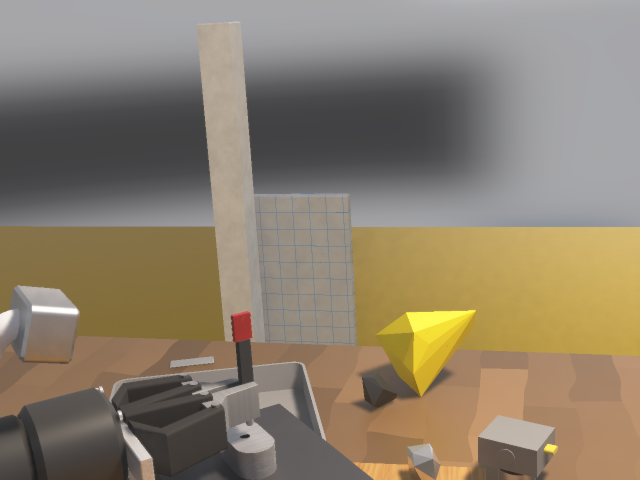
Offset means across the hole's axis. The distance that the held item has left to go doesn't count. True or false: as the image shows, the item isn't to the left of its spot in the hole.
True

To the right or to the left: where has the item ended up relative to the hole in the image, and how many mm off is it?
To the right, 3.2 mm

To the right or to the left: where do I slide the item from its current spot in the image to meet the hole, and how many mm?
To the left, 3.2 mm
